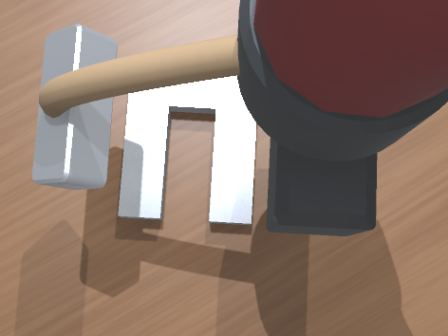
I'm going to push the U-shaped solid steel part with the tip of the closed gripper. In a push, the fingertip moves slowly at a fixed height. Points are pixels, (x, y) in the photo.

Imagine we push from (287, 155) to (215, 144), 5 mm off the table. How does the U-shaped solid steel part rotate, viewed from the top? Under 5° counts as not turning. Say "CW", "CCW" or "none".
none
